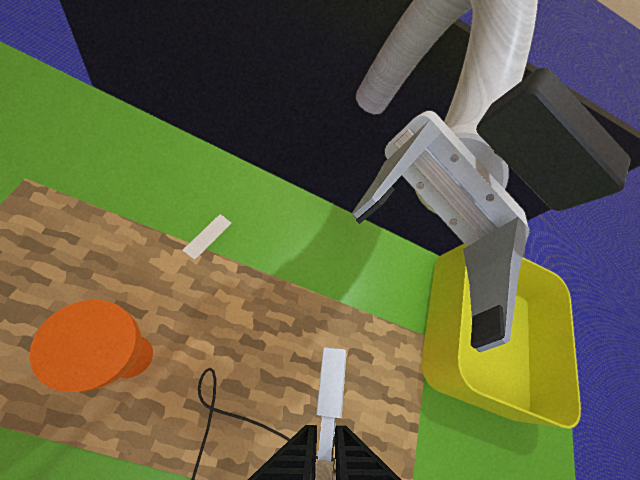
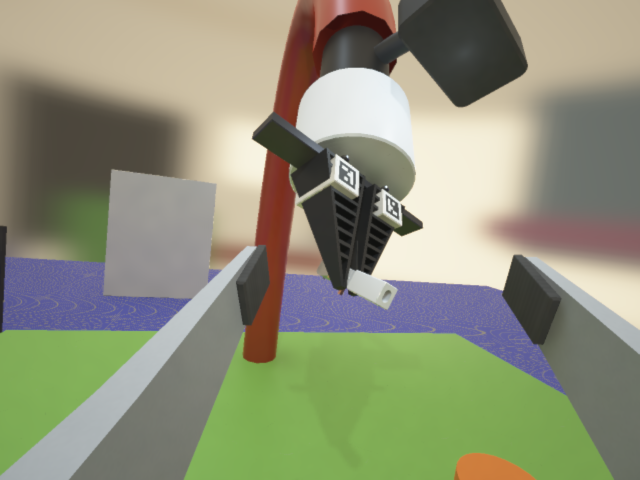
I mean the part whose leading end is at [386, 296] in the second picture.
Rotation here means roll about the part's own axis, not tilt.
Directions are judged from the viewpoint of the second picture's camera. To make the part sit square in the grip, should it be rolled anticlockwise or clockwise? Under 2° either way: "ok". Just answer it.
Anticlockwise
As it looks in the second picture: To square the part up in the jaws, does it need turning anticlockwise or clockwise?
Anticlockwise
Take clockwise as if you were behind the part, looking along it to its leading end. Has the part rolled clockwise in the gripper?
No
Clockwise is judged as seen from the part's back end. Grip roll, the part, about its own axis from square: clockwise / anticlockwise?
Anticlockwise
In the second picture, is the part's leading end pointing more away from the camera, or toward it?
Toward
